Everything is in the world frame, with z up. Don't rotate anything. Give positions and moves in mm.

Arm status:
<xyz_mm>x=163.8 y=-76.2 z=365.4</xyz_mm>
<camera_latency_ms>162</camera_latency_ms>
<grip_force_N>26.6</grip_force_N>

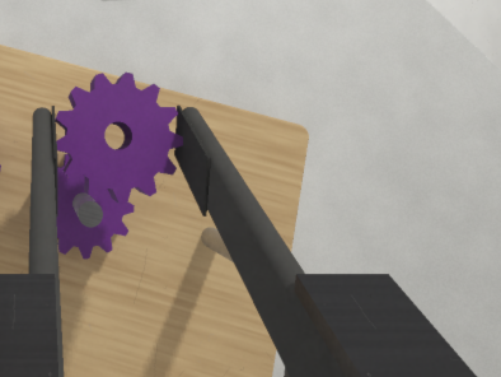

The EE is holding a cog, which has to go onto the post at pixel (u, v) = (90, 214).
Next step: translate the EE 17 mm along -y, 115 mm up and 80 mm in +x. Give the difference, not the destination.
x=80.0 y=-17.0 z=115.0
